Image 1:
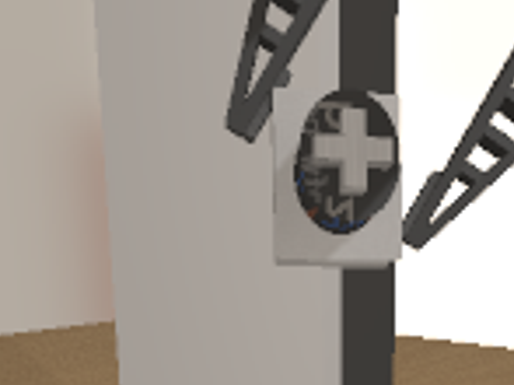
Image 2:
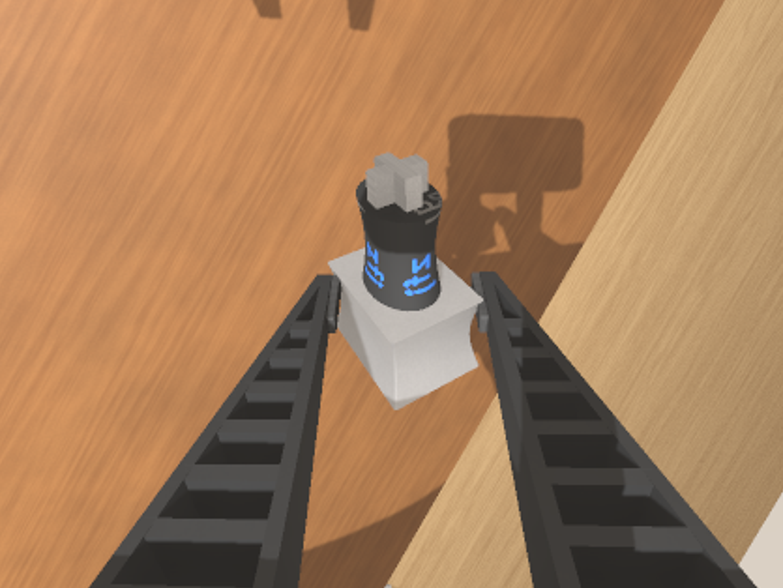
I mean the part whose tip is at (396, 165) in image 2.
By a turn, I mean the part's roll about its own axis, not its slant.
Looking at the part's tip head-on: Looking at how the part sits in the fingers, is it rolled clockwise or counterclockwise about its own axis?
Counterclockwise
